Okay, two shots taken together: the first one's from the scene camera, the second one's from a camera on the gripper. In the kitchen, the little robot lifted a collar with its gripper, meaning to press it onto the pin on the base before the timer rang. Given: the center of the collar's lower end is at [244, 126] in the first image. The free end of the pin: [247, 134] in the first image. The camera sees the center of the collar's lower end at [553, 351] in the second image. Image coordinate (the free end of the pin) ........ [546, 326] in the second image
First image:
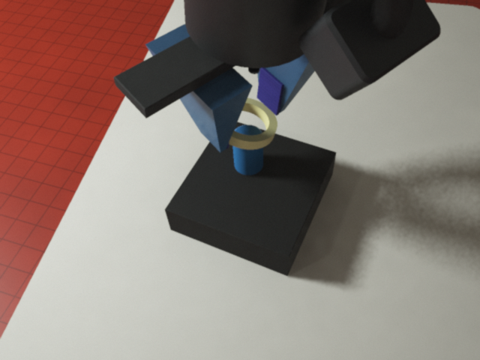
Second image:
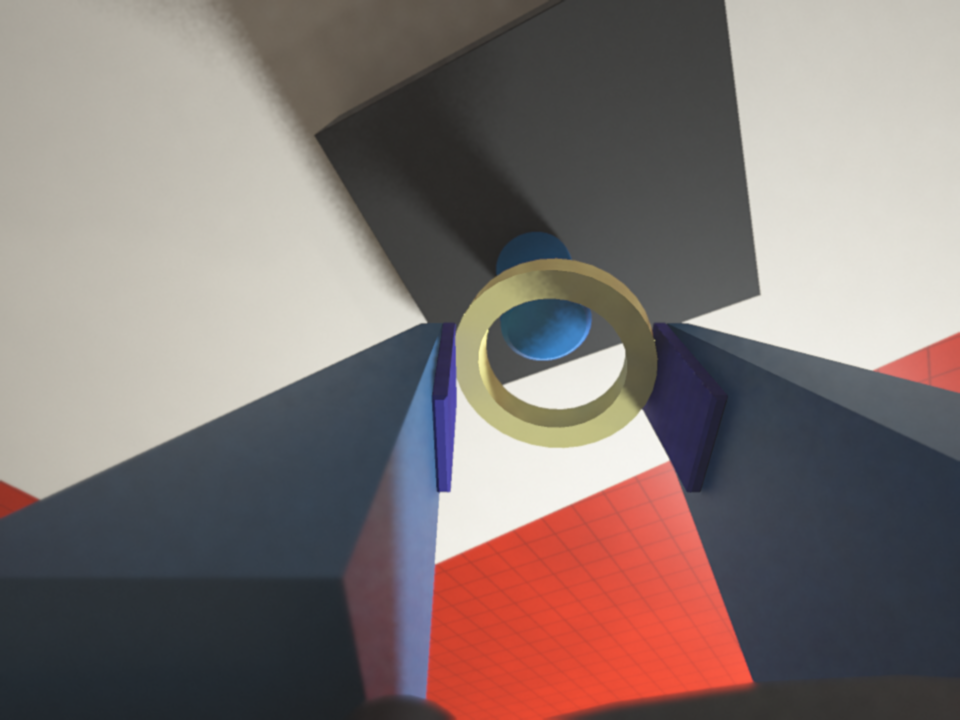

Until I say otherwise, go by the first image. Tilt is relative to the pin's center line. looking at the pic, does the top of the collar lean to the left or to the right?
right
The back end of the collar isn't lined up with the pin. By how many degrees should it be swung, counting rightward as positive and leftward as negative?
-14°
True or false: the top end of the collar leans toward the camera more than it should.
False
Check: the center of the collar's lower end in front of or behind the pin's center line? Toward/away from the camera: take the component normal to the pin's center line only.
Behind
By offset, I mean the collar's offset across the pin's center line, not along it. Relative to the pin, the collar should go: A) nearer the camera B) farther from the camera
A
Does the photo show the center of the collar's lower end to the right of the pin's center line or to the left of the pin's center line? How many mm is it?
2 mm left
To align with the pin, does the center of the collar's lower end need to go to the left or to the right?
Right
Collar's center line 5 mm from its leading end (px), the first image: [245, 120]
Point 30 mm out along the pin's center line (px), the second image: [569, 433]
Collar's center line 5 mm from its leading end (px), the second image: [551, 363]
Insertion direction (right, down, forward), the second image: [0.00, -0.59, 0.81]
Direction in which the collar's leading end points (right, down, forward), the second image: [0.22, -0.47, 0.85]
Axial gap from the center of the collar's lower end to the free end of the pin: 6 mm
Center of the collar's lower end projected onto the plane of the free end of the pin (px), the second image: [549, 334]
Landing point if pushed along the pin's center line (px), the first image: [244, 133]
